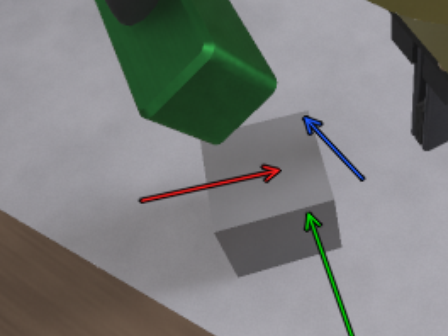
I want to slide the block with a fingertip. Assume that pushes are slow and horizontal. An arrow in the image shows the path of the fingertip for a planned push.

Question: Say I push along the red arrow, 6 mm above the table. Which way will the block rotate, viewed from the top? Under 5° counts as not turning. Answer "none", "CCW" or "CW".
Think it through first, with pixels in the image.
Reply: The push goes from (141, 200) to (278, 170).
In the image, it goes mostly right.
The center of mass is at (273, 193). Projected to the push's height, it's at (278, 210).
The push's line passes above the center of mass.
Pushing right, above the center of mass, turns it clockwise.
Answer: CW
